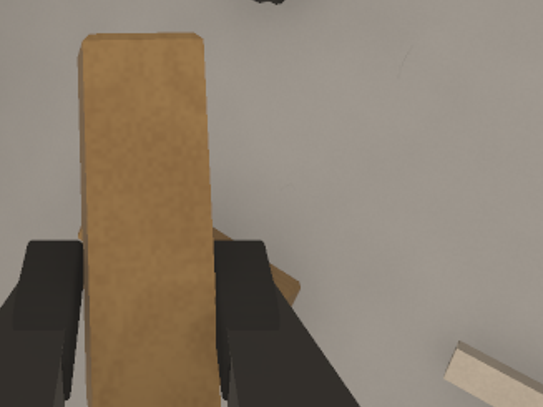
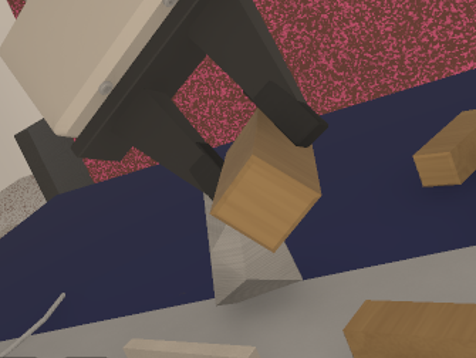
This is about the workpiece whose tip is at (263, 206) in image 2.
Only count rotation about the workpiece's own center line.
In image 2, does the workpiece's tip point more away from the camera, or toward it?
toward

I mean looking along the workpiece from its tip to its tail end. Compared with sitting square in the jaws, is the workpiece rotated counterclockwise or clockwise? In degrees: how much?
counterclockwise, 7.9°

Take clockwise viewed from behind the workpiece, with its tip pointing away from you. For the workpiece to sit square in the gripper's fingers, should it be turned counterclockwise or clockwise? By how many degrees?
counterclockwise, 7.9°

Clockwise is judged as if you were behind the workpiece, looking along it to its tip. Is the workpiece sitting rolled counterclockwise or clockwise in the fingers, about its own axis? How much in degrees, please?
clockwise, 7.9°
